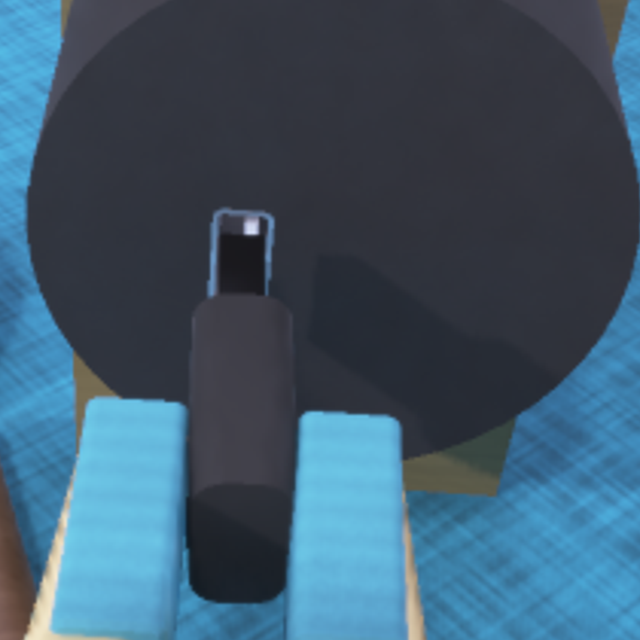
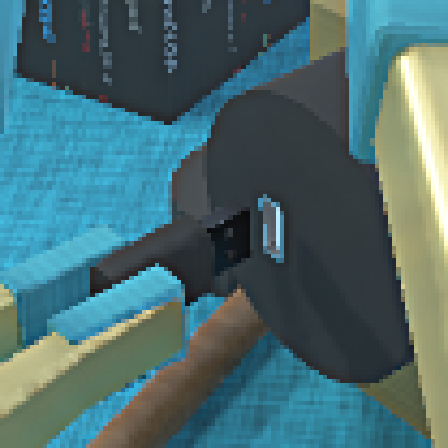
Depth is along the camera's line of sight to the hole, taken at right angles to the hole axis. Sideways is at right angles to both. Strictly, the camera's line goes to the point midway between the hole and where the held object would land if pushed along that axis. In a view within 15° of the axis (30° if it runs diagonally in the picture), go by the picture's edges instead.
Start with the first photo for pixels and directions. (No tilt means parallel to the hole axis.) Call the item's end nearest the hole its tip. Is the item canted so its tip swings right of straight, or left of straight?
Left
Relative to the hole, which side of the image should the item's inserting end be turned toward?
Right
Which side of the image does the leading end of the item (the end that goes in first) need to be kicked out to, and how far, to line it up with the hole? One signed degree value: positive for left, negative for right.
-2.6°
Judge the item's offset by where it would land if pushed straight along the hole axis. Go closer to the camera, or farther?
Farther.
